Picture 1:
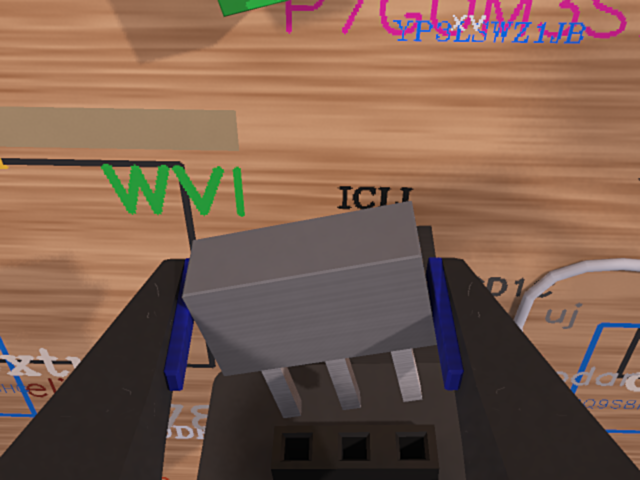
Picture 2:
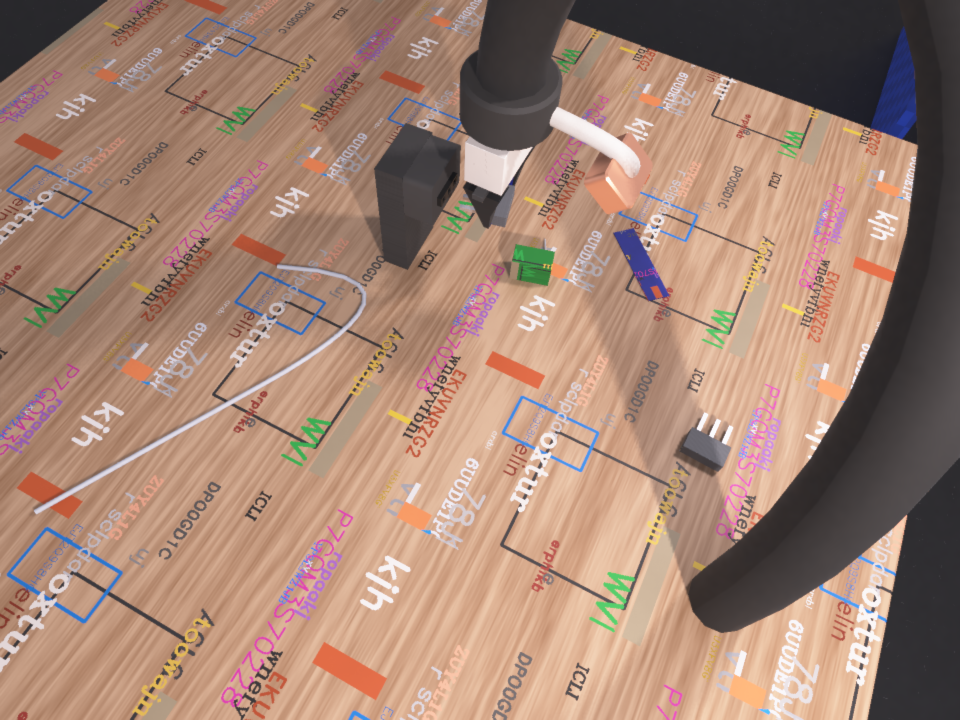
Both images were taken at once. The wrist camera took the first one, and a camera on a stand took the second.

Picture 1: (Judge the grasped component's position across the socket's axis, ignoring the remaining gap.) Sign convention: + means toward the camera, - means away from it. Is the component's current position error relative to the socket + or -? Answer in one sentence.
The error is -.

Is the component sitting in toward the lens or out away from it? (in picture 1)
out

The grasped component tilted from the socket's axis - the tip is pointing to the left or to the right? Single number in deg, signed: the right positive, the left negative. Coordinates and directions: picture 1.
+10

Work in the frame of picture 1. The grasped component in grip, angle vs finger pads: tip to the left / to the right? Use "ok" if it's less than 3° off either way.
Right

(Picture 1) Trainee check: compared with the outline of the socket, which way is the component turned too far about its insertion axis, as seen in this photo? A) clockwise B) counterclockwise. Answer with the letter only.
B

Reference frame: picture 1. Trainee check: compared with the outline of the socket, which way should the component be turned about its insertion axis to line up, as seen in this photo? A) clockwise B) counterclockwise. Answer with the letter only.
A

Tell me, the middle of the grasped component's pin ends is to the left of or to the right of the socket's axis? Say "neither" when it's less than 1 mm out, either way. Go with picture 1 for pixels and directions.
neither

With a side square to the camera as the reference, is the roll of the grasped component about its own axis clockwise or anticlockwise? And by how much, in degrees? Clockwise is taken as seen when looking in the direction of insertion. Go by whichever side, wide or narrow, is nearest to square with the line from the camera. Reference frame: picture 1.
14° clockwise

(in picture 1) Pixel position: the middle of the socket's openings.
(354, 446)

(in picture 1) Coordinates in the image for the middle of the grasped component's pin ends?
(351, 401)

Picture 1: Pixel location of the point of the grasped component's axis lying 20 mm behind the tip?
(329, 337)

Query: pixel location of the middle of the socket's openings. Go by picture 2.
(449, 190)

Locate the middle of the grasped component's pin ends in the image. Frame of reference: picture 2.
(463, 196)

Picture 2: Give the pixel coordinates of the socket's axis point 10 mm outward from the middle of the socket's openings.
(459, 193)

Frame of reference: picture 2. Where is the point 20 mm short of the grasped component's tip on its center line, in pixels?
(485, 201)

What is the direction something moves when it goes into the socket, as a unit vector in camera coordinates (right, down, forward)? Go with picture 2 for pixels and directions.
[-0.92, -0.37, 0.16]

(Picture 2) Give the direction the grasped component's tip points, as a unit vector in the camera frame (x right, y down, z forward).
[-0.97, -0.23, 0.08]

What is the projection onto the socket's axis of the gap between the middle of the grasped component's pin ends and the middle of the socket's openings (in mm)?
13.2

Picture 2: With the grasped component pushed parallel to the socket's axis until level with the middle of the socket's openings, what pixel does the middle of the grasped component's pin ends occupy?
(449, 191)

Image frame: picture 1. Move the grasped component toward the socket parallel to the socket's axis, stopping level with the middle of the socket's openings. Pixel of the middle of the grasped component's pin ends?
(353, 437)

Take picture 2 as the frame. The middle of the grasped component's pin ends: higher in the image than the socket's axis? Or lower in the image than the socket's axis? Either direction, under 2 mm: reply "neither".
neither

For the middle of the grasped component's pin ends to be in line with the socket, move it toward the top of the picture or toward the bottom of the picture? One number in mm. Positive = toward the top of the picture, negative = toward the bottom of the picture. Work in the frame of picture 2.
+1.2
